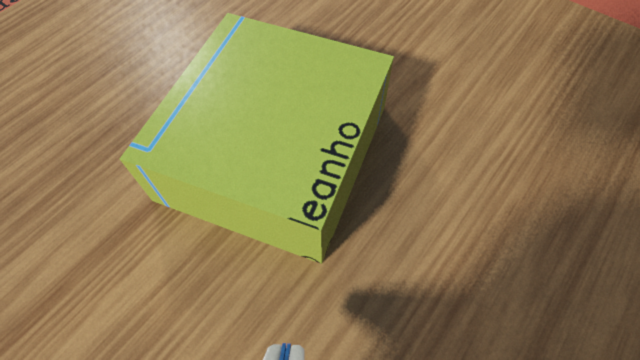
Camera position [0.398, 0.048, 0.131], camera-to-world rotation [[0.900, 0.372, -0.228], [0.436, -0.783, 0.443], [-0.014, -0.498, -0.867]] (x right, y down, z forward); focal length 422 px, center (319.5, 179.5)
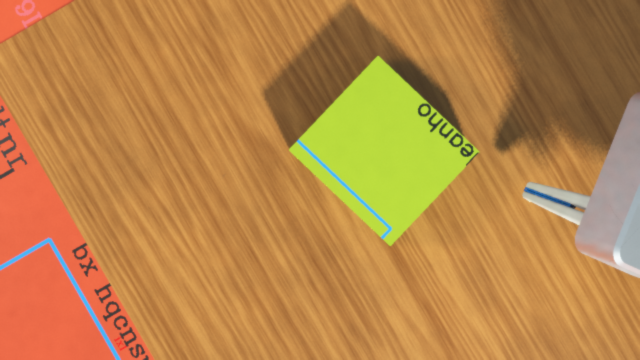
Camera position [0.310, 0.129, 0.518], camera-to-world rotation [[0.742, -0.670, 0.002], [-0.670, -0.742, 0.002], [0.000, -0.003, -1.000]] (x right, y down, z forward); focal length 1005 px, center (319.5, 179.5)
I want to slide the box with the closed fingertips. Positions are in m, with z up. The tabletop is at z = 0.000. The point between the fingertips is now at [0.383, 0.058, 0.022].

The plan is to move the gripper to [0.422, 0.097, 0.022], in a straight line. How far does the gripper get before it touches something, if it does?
All the way

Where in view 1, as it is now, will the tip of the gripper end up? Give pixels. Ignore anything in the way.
[488, 275]

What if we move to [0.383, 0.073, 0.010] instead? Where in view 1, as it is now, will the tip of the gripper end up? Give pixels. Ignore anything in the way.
[315, 306]

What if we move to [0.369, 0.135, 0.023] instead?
[358, 103]
